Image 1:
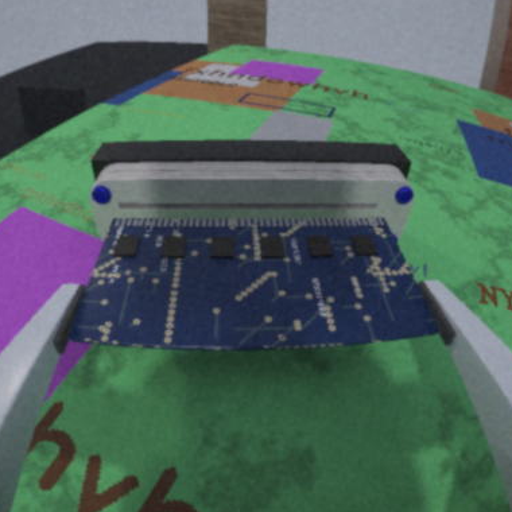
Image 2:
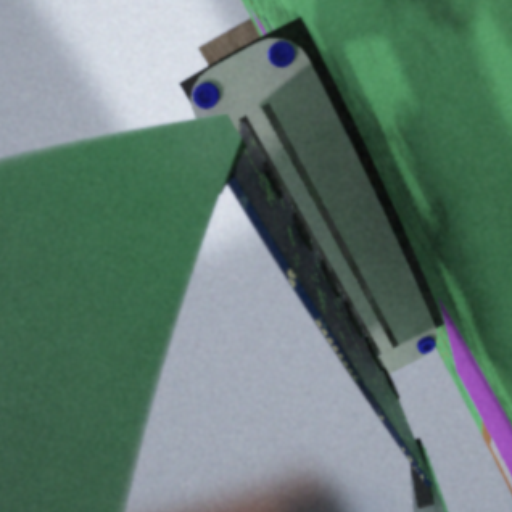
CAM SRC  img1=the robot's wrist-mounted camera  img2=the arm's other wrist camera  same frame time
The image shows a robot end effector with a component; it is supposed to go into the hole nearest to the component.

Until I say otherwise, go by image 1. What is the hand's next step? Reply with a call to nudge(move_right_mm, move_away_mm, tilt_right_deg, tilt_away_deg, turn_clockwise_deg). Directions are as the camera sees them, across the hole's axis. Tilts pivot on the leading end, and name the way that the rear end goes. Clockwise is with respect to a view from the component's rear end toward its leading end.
nudge(0.0, 0.1, 0, 0, 0)
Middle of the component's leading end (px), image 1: (251, 220)
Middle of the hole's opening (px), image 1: (250, 206)
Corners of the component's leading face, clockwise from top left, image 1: (119, 217), (378, 217), (377, 221), (120, 221)
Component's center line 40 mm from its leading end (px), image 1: (259, 324)
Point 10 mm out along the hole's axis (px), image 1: (251, 224)
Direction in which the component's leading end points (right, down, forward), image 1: [0.00, -0.57, 0.82]
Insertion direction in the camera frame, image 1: [0.00, -0.57, 0.82]
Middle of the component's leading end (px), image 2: (325, 268)
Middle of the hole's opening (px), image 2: (321, 255)
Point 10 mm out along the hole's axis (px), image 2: (326, 271)
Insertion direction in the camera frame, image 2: [-0.13, -0.38, 0.91]
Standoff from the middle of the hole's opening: 8.0 mm
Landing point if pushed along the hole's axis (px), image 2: (320, 255)
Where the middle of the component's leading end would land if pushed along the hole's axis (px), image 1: (250, 205)
